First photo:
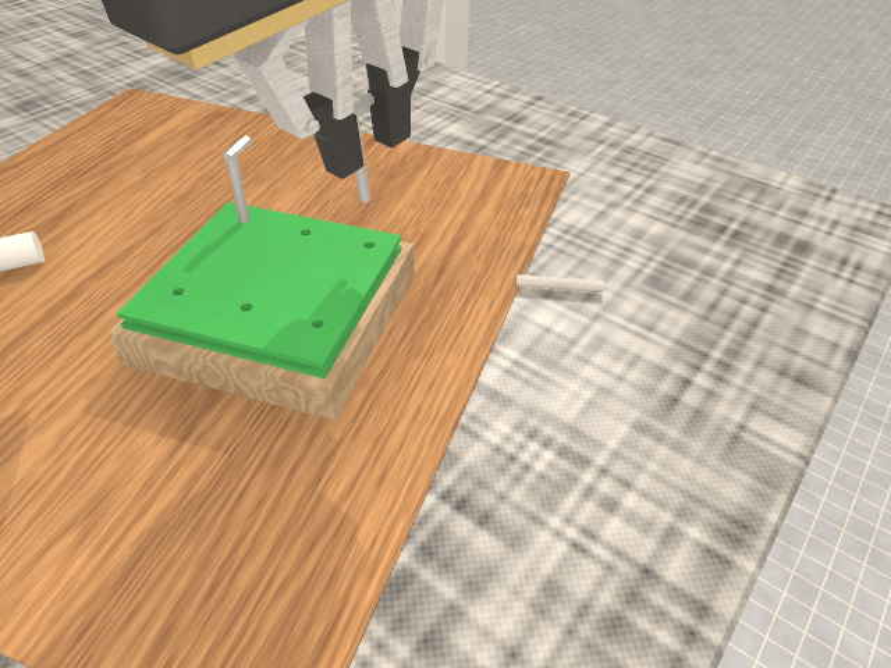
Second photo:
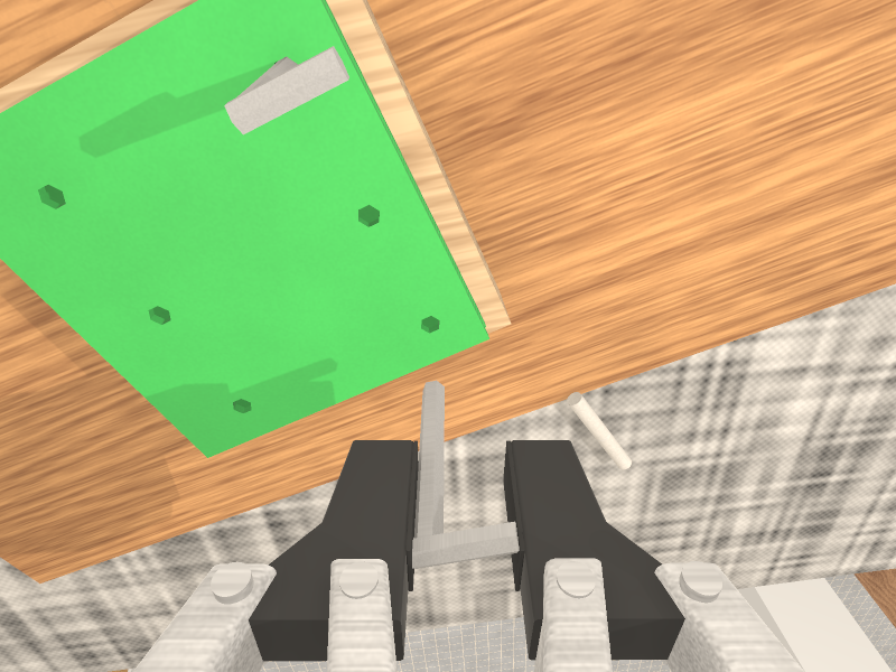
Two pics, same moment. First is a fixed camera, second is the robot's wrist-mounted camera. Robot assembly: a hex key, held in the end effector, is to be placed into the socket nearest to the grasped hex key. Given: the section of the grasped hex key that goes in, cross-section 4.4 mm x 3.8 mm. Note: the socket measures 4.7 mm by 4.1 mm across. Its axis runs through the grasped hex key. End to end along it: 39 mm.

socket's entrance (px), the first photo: [369, 245]
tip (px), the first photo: [365, 200]
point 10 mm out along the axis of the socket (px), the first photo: [367, 224]
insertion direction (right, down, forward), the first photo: [-0.01, 0.74, 0.68]
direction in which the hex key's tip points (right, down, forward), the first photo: [0.06, 0.69, 0.72]
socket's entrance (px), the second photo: [430, 324]
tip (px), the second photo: [433, 388]
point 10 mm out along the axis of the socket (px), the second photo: [433, 349]
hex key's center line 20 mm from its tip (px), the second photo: [431, 464]
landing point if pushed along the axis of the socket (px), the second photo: [426, 326]
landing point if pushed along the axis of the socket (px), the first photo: [368, 246]

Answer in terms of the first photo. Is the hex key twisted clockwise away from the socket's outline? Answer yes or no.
Yes

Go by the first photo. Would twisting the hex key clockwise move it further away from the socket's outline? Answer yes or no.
Yes

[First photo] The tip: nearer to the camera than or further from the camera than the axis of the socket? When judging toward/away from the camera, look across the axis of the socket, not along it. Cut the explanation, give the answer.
nearer

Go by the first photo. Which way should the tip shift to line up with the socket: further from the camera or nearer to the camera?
further

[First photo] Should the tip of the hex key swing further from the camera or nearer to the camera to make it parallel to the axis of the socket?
nearer

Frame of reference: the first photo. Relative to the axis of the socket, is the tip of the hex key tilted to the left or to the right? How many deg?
4.2° right

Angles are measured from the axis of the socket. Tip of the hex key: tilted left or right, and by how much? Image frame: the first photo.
Right by 4.2°
